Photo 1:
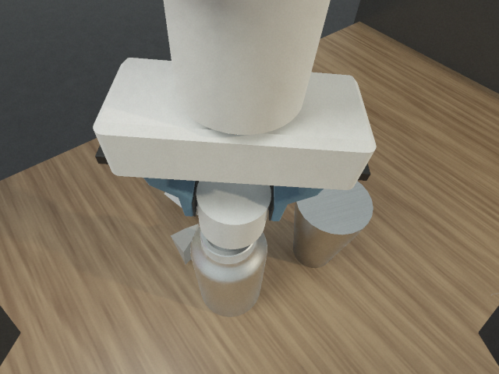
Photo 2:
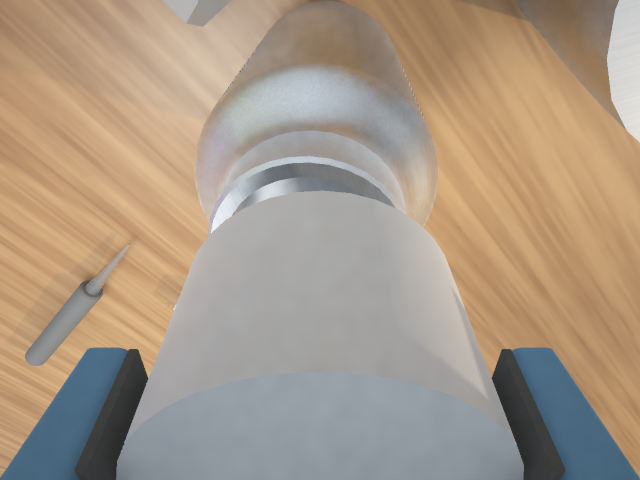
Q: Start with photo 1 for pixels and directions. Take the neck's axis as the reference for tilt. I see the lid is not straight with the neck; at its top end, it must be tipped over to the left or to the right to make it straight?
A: It must be tipped to the left.

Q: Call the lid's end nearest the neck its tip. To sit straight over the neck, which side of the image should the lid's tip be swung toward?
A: Right

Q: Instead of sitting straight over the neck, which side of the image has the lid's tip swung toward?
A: Left

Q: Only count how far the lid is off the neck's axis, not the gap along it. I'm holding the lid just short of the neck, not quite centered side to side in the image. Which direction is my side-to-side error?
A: Rightward.

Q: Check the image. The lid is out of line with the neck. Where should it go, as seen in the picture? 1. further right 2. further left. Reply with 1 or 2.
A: 2

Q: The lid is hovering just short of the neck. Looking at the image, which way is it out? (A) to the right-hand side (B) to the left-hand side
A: A
